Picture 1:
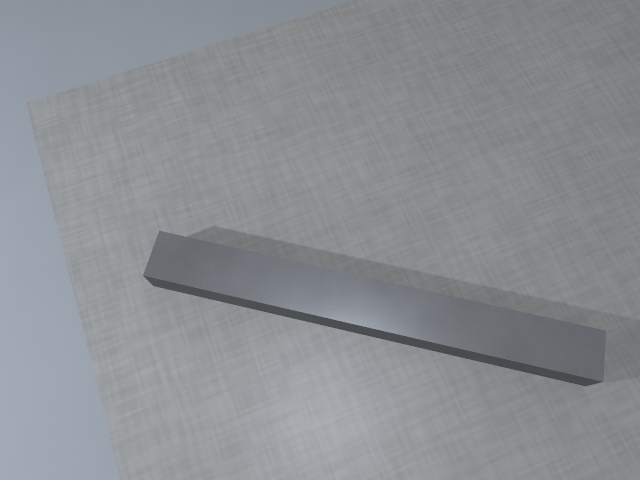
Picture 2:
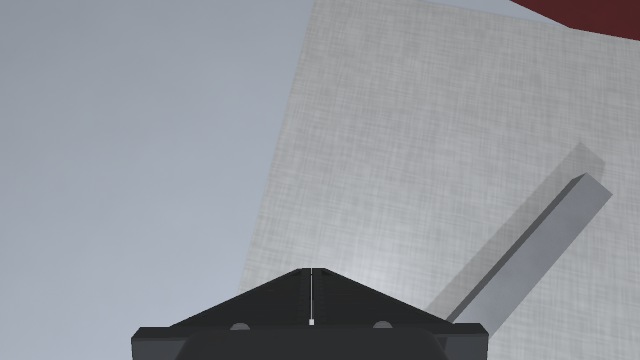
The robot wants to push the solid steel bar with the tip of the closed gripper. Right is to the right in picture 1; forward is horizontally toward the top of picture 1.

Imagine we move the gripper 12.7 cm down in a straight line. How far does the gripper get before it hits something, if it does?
All the way
